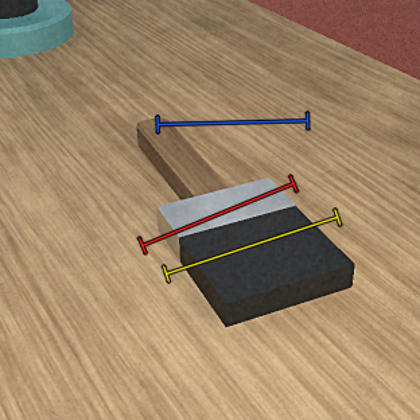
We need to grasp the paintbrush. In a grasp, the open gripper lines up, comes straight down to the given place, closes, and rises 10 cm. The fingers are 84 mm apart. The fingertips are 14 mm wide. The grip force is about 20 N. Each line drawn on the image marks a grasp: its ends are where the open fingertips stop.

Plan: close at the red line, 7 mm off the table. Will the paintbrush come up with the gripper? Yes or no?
Yes
